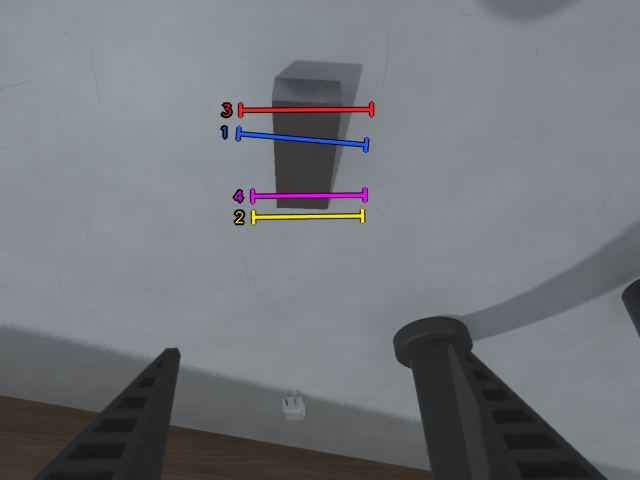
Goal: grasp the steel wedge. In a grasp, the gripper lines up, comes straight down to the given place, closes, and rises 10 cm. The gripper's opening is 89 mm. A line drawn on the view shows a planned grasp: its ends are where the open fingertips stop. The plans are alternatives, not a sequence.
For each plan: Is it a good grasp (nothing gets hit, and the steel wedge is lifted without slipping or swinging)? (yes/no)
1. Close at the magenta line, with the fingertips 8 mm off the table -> no
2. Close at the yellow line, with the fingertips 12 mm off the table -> no
